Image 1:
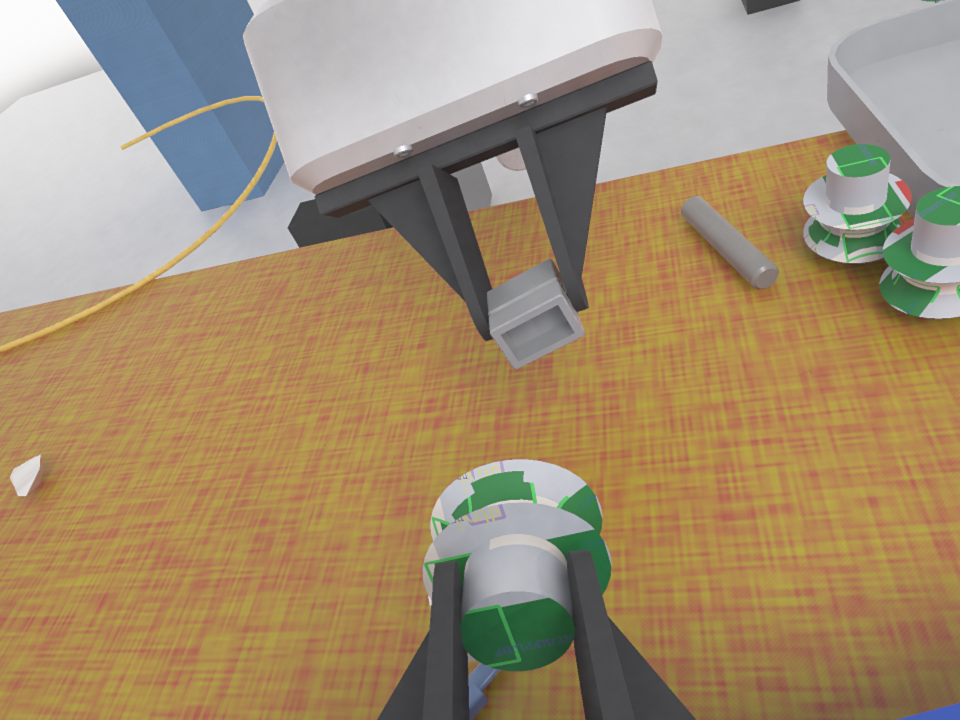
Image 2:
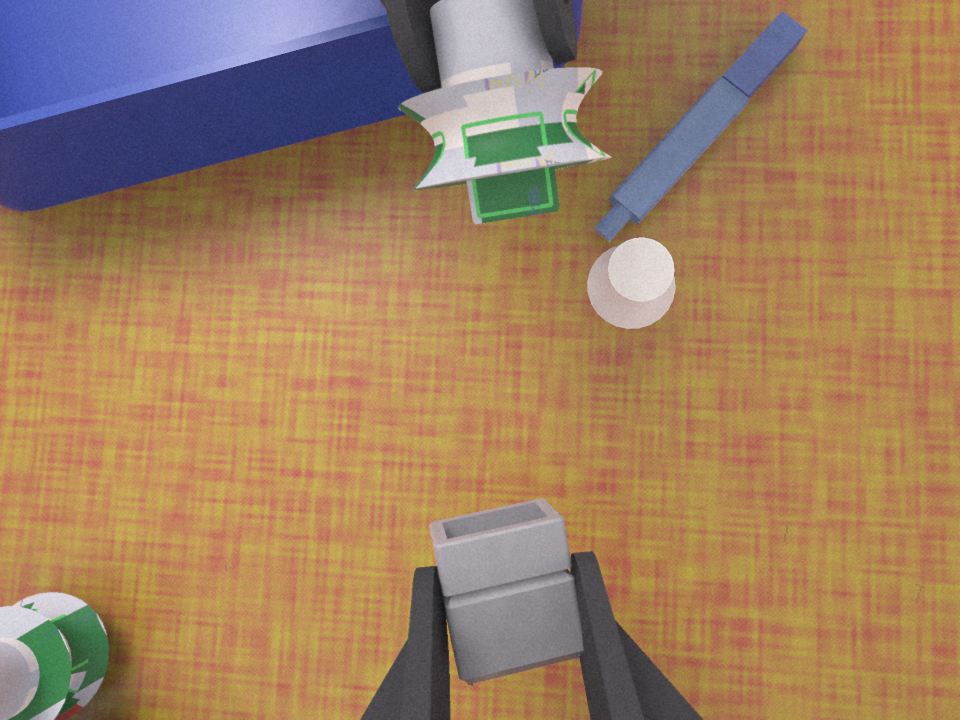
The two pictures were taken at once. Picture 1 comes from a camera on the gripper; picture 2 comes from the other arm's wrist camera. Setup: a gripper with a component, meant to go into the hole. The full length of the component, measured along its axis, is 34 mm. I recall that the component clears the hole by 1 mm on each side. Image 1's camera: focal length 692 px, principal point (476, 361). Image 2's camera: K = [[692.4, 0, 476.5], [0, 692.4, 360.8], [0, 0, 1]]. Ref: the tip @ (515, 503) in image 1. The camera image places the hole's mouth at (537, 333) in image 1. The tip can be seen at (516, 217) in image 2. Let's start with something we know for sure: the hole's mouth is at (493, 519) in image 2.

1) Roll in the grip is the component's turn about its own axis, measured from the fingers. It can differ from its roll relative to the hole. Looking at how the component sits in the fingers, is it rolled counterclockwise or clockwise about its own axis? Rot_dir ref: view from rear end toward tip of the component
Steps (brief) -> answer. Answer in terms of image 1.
Across its tip, its midline runs from (483, 510) to (548, 495)
Square in the fingers, that would run from (481, 504) to (549, 501)
So it's rolled about 12° counterclockwise
Answer: counterclockwise
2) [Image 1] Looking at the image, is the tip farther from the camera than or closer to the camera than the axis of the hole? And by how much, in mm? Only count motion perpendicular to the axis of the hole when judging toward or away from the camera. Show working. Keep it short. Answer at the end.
Image 1: tip at (515, 503), hole at (537, 333)
Image 2: tip at (516, 217), hole at (493, 519)
Let g be the gap along the axis, d the offset away from image 1's camera, and s the offset to the right in image 1
s ≈ -11.2 mm
In image 1 it looks 33.2 mm out along the axis: 0.52 g + 0.85 d + 0.05 s = 33.2
In image 2 it looks 49.4 mm out along the axis: 0.96 g + 0.28 d + 0.07 s = 49.4
Solving: g = 49.5 mm, d = 9.4 mm
Answer: farther, 9.4 mm
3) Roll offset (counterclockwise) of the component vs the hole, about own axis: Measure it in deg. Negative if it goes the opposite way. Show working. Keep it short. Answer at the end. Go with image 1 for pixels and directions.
Across its tip, its midline runs from (483, 510) to (548, 495)
Matched to the hole, that would run from (486, 516) to (545, 489)
So it's rolled about 13° clockwise
Answer: -13
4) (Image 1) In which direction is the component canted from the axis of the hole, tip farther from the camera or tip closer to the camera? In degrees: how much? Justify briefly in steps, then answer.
If it were straight, the component would be seen about 44° from end-on
It's seen about 36° from end-on
Its rear end leans 44 - 36 = 8° closer to the camera, so its tip points farther from the camera
Answer: farther, 8 deg
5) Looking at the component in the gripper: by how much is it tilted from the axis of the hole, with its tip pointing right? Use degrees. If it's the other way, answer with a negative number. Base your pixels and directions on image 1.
3
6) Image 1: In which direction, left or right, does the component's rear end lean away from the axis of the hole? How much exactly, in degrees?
left, 3 deg
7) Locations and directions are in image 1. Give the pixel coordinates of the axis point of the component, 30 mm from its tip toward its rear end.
(516, 611)
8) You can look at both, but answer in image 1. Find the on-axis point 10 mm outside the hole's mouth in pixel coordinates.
(542, 354)
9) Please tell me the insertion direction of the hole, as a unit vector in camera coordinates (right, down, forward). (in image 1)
[-0.03, -0.54, 0.84]
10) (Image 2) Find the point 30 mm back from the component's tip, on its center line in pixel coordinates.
(490, 32)
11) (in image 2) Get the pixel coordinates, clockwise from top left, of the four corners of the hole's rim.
(441, 522), (535, 502), (548, 516), (447, 539)
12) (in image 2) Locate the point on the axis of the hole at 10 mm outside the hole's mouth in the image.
(482, 461)
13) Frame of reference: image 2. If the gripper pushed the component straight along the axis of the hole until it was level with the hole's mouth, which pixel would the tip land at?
(565, 495)
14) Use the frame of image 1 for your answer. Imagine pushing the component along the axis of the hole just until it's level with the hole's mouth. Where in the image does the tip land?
(500, 371)
